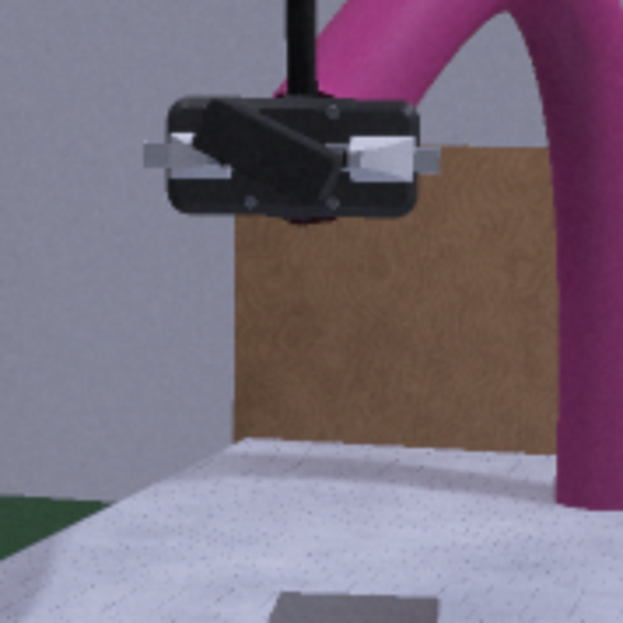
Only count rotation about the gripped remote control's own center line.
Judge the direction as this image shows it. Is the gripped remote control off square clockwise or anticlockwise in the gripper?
clockwise
